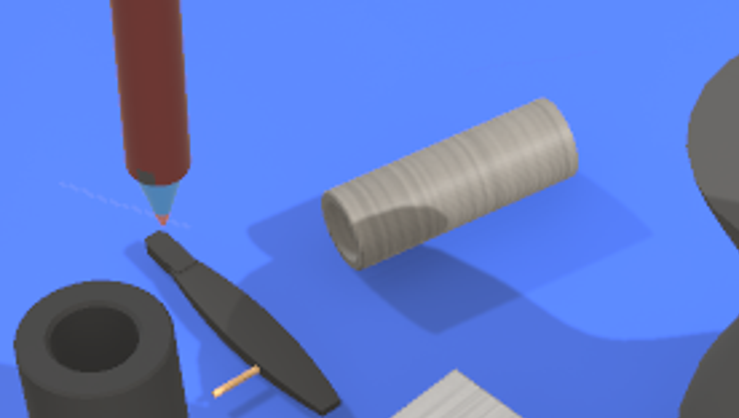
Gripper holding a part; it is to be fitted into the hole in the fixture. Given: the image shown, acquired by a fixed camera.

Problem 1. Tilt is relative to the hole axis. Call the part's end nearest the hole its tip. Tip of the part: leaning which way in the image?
Left
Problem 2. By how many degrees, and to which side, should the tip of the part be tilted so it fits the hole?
3° to the right
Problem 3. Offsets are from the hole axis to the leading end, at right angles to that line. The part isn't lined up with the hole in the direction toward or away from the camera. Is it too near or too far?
Too far
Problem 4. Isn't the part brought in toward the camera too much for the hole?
No
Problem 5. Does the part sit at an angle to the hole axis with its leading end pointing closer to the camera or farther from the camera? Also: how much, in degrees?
6° farther
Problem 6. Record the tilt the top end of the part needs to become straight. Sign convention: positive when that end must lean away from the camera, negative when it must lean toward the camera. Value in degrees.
6°
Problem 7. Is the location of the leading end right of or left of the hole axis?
Right
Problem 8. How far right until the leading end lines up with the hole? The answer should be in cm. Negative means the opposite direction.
-1.04
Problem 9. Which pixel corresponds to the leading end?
[163, 223]
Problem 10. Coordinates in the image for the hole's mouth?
[93, 336]
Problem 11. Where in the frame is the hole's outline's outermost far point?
[88, 304]
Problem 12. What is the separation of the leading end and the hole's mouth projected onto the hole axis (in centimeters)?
0.83
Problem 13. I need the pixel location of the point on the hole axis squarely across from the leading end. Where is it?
[84, 287]
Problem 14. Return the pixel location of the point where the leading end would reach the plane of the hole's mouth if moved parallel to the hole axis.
[171, 272]
